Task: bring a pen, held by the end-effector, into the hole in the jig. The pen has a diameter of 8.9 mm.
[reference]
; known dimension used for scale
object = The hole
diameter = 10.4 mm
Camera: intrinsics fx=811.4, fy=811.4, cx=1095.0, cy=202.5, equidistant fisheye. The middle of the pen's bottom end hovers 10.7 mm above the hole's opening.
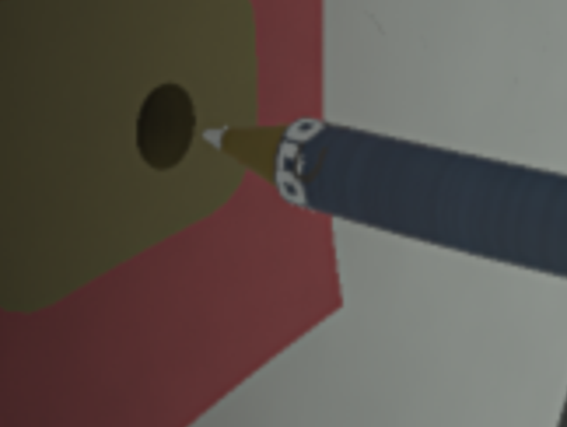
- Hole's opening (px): (166, 126)
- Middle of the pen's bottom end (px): (206, 134)
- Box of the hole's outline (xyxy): [135, 82, 195, 170]
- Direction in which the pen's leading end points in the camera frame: [-0.97, -0.18, -0.19]
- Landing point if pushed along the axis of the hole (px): (163, 121)
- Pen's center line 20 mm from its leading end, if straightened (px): (305, 162)
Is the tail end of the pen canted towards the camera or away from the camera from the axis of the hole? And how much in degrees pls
1° away
